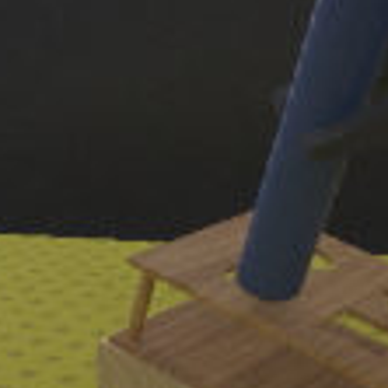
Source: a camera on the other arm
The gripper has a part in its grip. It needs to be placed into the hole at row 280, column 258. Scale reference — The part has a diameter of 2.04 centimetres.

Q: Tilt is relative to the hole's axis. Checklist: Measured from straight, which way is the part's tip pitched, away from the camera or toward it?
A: The tip is pitched 5.2° away from the camera.
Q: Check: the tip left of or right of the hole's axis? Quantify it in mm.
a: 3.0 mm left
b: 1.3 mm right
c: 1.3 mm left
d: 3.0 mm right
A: d
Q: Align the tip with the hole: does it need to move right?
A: no
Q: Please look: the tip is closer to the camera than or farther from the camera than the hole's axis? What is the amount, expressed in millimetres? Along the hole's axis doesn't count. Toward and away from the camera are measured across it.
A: Can't tell exactly from this view: somewhere between 21.0 mm closer and 9.0 mm closer. A closer look or another angle would help.
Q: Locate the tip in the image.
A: [266, 287]
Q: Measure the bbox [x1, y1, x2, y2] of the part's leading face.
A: [240, 273, 292, 302]
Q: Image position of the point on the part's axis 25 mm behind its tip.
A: [291, 211]
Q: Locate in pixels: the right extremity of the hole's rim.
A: [291, 290]
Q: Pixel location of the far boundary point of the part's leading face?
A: [270, 275]
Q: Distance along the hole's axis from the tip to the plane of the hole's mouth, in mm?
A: 4.0 mm
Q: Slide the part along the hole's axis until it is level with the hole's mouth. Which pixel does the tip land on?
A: [262, 299]
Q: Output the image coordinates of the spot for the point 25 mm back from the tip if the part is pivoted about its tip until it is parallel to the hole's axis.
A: [292, 209]
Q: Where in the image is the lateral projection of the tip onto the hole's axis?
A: [262, 268]
